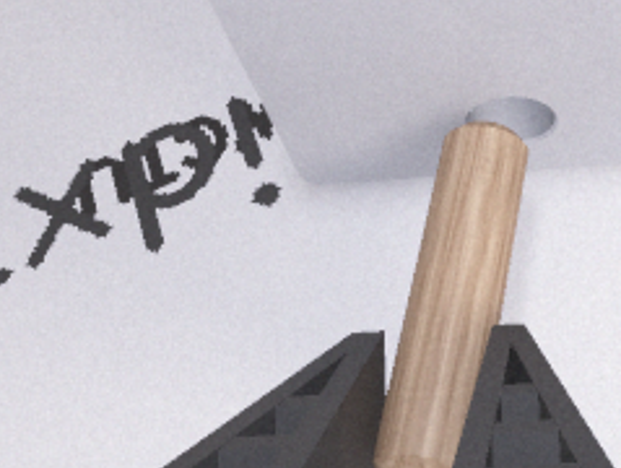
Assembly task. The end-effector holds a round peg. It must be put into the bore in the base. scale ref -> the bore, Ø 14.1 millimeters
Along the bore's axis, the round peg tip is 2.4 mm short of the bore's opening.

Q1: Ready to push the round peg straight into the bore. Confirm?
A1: No. Tilt the round peg's rear end 8 degrees right and 2 degrees toward the camera, pivoting on its tip. Move the round peg 4 mm right and 1 mm toward the camera. Then push it straight in.
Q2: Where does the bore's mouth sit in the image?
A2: (511, 122)
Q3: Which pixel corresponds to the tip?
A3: (488, 136)
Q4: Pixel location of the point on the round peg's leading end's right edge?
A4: (518, 140)
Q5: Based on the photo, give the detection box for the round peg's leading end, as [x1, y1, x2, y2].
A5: [458, 120, 518, 151]
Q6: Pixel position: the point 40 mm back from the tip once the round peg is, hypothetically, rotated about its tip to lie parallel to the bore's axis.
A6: (479, 388)
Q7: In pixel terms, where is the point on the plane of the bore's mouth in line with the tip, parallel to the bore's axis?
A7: (488, 123)
